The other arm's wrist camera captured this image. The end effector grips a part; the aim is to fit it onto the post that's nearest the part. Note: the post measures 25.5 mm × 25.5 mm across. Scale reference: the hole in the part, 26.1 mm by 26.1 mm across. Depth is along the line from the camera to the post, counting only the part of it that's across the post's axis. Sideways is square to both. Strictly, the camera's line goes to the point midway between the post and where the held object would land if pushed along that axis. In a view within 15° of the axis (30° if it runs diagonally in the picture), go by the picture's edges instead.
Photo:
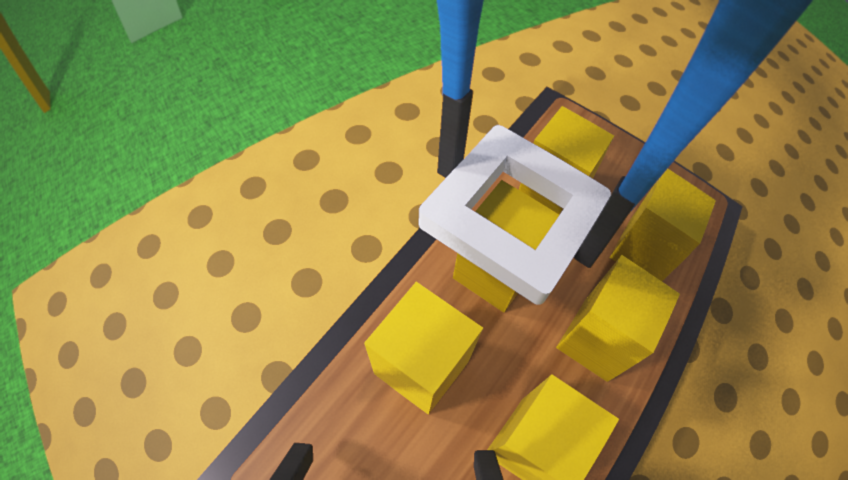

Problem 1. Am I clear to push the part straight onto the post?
Yes. It's lined up and straight, so guide it straight on.
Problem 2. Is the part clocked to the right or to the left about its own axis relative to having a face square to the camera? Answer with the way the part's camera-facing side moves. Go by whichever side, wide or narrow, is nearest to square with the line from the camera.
Left
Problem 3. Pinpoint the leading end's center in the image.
(515, 215)
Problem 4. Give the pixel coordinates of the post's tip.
(513, 221)
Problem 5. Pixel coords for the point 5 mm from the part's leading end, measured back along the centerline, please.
(518, 206)
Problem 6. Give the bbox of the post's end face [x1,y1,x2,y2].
[461, 179, 561, 268]
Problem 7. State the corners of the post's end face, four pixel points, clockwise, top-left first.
(501, 179), (561, 216), (525, 268), (461, 227)
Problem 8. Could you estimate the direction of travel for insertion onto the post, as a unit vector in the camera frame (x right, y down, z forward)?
[-0.02, 0.49, 0.87]
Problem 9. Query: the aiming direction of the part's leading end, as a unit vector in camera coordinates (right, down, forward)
[-0.02, 0.49, 0.87]
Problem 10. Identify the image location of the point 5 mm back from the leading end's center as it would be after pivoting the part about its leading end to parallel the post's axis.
(518, 206)
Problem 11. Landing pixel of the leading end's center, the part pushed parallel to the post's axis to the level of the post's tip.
(513, 221)
